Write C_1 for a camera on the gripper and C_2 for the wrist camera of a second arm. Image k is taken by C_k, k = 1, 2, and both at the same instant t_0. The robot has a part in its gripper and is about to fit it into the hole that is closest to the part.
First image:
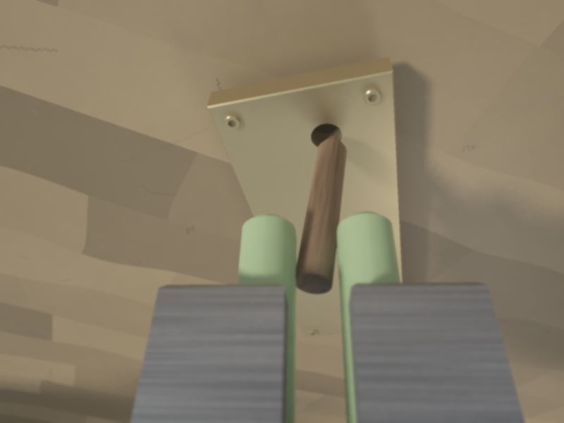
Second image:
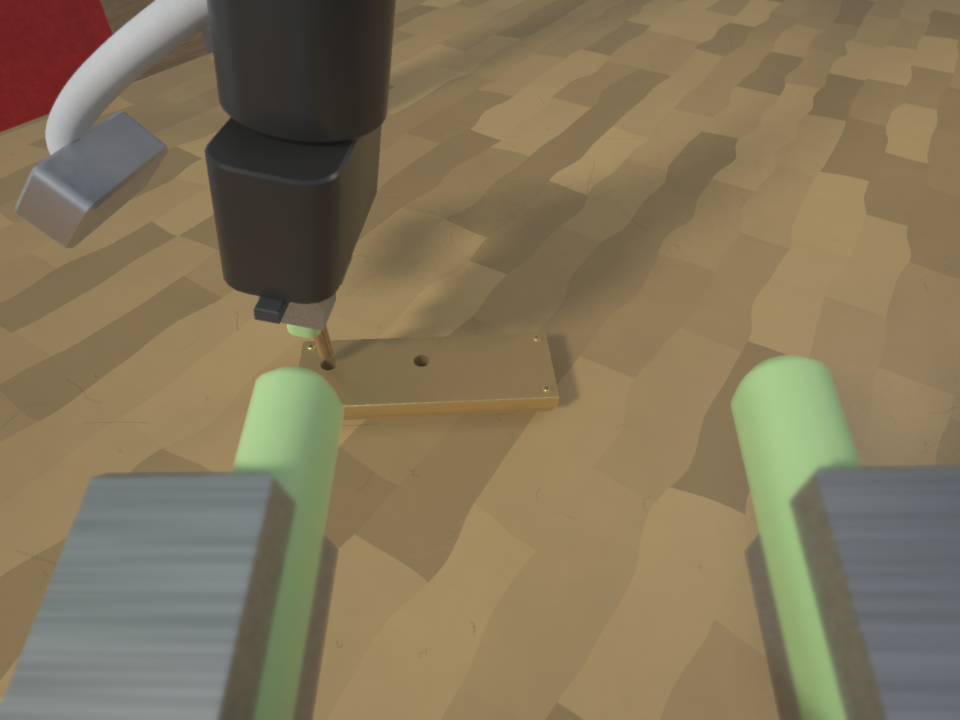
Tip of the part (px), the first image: [333, 140]
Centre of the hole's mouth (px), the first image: [326, 136]
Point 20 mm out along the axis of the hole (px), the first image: [329, 186]
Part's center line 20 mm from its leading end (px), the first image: [326, 192]
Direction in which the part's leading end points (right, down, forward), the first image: [0.17, -0.73, 0.66]
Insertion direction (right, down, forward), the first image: [0.04, -0.73, 0.68]
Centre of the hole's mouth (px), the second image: [328, 364]
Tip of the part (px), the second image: [327, 358]
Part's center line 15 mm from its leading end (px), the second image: [322, 340]
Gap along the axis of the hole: 3 mm
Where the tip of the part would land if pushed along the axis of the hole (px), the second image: [328, 361]
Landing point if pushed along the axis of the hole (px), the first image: [333, 134]
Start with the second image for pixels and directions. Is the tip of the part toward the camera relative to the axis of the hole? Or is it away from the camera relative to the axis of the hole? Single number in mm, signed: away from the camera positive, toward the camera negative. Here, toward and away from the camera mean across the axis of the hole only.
2
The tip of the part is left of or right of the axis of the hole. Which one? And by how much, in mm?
0 mm
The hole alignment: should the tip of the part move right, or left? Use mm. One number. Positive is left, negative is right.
0
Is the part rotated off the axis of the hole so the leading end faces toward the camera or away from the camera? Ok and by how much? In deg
7° away
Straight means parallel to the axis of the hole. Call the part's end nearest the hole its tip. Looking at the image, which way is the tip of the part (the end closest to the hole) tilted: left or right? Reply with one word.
right
